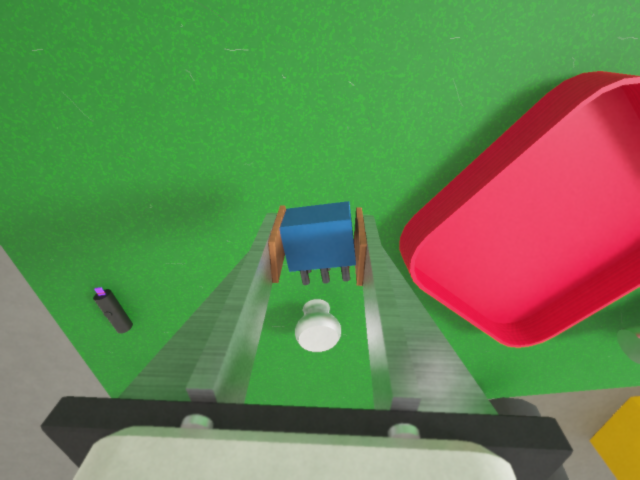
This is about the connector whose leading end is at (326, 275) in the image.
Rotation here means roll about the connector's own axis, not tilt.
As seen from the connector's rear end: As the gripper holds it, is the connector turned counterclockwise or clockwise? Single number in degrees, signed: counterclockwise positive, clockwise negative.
0
